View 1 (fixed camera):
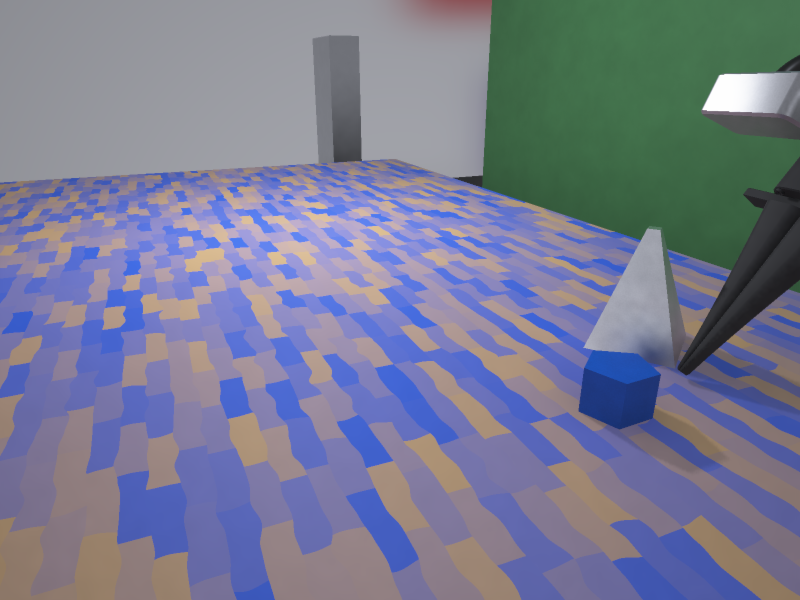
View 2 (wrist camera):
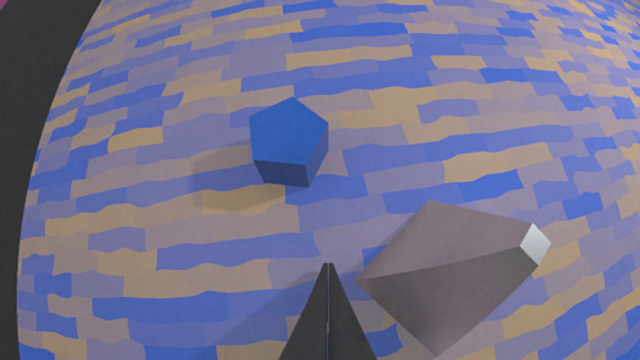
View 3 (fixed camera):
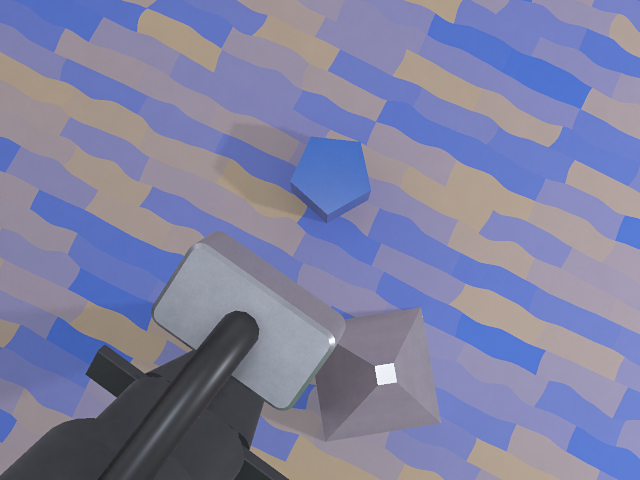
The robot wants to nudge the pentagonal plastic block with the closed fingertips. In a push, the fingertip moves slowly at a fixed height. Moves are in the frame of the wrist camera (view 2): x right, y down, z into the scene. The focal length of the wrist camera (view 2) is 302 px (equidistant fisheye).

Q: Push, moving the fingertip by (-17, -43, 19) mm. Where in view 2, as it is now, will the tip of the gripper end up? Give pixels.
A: (294, 176)

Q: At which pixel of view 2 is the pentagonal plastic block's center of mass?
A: (288, 144)

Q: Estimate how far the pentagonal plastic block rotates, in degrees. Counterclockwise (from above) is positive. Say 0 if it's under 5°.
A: 0

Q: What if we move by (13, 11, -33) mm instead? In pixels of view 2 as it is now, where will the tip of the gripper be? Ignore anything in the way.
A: (363, 319)

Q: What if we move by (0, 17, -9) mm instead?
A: (328, 308)

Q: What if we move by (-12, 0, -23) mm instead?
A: (299, 284)
